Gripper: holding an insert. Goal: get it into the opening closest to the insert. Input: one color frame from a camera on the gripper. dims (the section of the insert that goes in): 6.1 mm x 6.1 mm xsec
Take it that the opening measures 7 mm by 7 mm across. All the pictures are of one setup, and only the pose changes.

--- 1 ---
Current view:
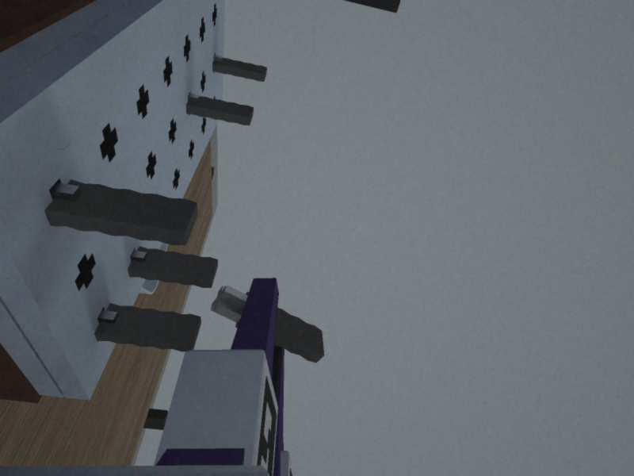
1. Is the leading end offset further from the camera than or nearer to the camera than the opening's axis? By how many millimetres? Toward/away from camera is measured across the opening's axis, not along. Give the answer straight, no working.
further, 2.0 mm
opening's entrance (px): [85, 271]

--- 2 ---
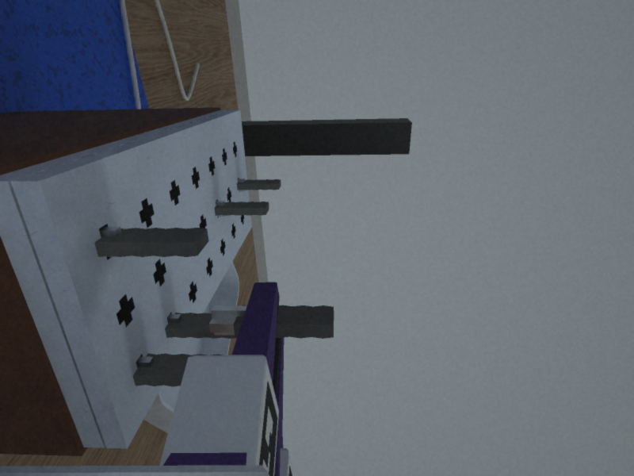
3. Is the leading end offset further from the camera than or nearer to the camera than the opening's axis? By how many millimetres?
nearer, 3.9 mm
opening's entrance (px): [126, 310]

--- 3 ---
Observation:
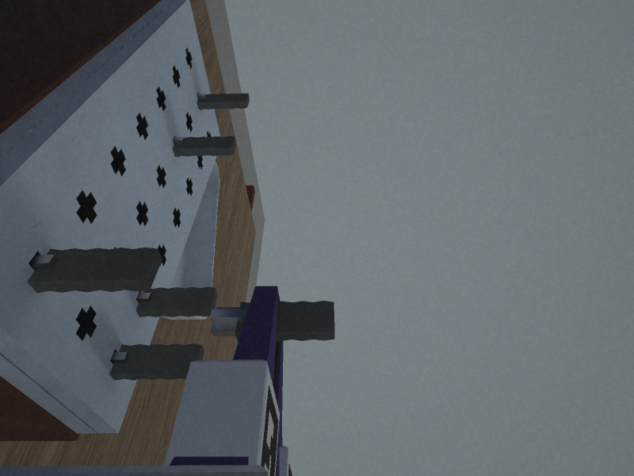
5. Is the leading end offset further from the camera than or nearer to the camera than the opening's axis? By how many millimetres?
0.0 mm
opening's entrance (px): [86, 323]

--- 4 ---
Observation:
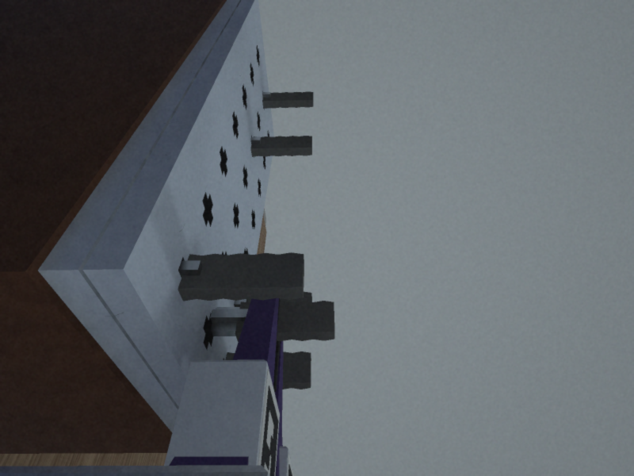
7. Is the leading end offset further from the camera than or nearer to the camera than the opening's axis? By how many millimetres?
further, 2.9 mm
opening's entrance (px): [208, 331]

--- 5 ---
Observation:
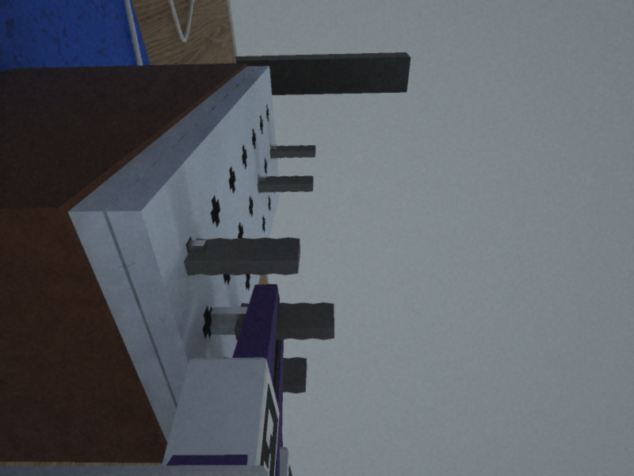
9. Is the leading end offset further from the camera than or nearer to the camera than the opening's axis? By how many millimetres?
nearer, 0.2 mm
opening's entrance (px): [208, 322]

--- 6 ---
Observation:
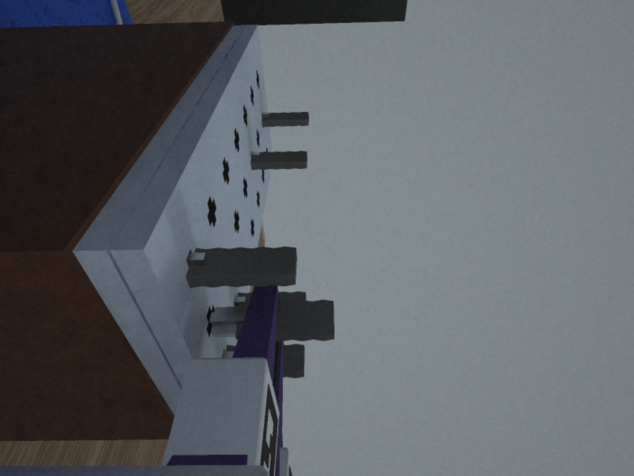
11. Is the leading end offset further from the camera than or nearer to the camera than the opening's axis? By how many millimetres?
nearer, 4.7 mm
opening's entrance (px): [211, 320]

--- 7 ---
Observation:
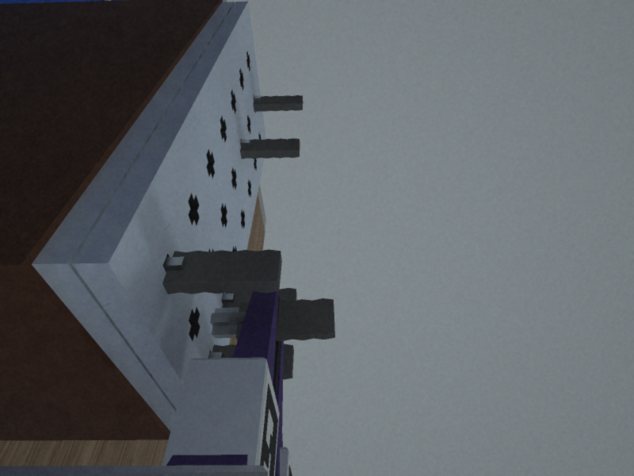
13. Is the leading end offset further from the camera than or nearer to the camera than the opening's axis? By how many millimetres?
nearer, 1.4 mm
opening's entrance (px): [194, 323]

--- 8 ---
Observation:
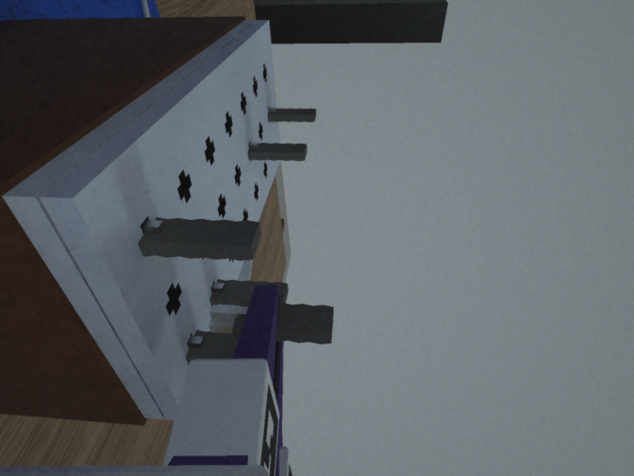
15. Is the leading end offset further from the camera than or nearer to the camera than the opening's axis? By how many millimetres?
further, 1.3 mm
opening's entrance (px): [174, 299]
